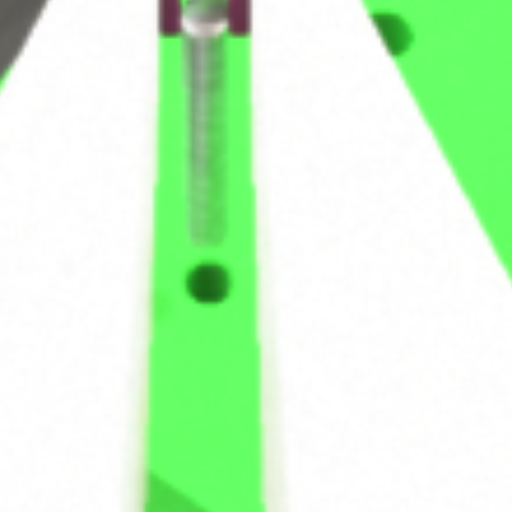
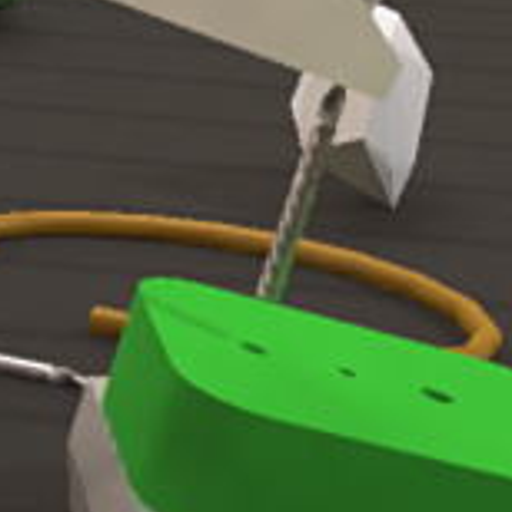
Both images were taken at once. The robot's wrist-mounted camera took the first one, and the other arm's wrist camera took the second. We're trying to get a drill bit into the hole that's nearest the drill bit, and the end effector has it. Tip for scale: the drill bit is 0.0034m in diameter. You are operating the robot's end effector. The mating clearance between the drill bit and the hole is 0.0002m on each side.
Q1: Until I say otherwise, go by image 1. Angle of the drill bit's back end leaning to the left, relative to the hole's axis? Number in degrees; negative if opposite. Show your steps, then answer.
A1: Leading end at (207, 232)
20 mm back along its center line: (205, 73)
If it were straight, that would be at (206, 73)
The difference has a component of 1.3 px to the left
At about 13.76 px/mm, that's 1.3 / 13.76 = 0.1 mm
Its back end leans asin(0.1 / 20) = 0° that way
So: 0

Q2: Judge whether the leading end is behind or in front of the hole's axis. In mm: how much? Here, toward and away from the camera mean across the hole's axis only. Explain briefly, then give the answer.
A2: Image 1: leading end at (207, 232), hole at (209, 281)
Image 2: leading end at (266, 298), hole at (253, 348)
Let g be the gap along the axis, d the offset away from image 1's camera, and s the offset to the right in image 1
s ≈ -0.2 mm
In image 1 it looks 3.5 mm out along the axis: 0.52 g + 0.86 d = 3.5
In image 2 it looks 7.3 mm out along the axis: 0.96 g + 0.21 d - 0.17 s = 7.3
Solving: g = 7.7 mm, d = -0.6 mm
So: In front, 0.6 mm
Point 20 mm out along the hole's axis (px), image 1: (208, 131)
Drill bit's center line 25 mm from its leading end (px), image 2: (322, 133)
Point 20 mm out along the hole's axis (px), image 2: (297, 219)
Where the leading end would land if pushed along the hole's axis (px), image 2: (250, 347)
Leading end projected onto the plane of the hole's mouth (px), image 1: (207, 287)
